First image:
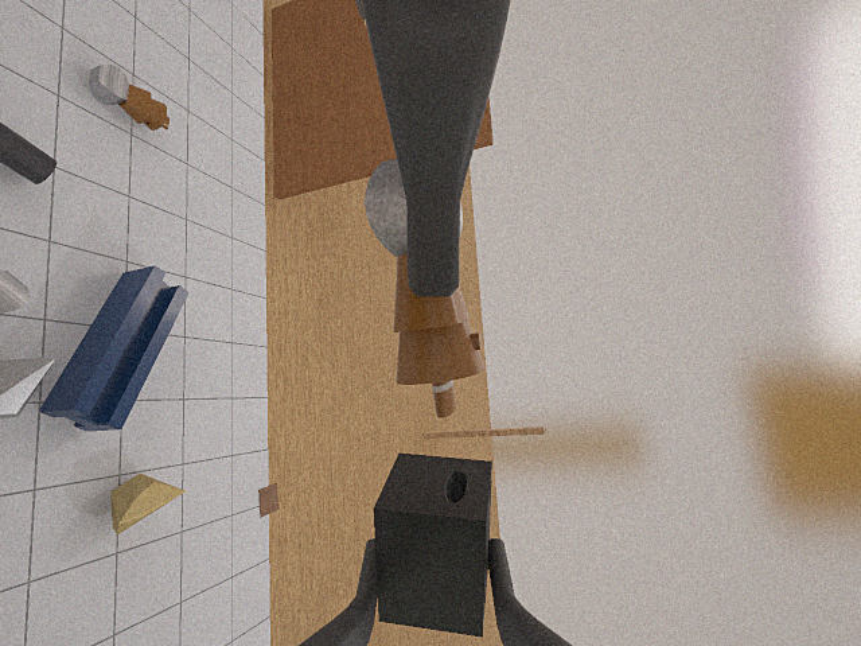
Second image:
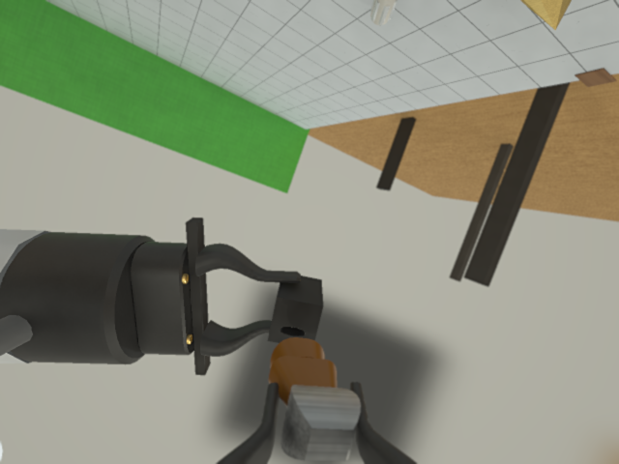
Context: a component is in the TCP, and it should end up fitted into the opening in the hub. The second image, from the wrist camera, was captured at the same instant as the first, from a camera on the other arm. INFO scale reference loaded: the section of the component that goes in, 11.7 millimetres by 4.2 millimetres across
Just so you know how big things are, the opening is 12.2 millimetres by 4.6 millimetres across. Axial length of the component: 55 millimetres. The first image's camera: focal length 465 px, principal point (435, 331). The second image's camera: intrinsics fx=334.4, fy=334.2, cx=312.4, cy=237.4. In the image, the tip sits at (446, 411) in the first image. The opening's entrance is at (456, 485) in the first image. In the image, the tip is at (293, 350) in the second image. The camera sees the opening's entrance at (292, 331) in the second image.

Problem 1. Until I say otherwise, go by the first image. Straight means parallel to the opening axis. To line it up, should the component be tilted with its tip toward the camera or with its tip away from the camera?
Tilt it 13° with its tip away from the camera.

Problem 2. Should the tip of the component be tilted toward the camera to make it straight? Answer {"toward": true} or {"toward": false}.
{"toward": false}

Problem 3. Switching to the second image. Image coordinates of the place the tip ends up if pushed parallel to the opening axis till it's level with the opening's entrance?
(295, 327)

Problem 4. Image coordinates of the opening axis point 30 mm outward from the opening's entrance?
(288, 373)

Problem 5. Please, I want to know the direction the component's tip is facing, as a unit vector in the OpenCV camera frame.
[-0.23, -0.15, 0.96]

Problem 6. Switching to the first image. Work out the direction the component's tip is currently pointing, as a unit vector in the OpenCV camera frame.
[0.14, 0.99, 0.06]

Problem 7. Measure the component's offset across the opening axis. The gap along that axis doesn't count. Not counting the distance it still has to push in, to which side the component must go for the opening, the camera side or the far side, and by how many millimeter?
To the camera side, 1 mm.

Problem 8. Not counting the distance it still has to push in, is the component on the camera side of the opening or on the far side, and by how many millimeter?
On the far side, 1 mm.

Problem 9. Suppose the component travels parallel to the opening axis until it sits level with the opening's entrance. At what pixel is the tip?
(446, 481)

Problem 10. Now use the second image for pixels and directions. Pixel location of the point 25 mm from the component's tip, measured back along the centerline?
(306, 383)

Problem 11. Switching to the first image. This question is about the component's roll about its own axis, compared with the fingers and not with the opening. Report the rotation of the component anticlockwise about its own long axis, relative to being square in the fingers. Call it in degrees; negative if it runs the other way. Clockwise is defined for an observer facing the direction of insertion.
-13

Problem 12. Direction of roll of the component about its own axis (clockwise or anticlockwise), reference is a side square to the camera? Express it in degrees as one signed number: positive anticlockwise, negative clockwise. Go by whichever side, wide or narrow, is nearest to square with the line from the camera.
-12

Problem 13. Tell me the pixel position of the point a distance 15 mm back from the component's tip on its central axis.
(437, 345)

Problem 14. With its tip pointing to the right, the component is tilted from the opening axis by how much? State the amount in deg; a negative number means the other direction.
8

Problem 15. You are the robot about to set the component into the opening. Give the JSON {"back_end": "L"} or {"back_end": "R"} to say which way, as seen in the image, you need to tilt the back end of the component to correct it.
{"back_end": "R"}

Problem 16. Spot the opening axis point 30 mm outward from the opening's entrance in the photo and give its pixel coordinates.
(457, 364)

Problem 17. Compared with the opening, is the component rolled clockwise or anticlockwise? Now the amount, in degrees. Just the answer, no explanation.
1° clockwise

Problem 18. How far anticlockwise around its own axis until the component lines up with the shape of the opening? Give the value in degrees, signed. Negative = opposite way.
1
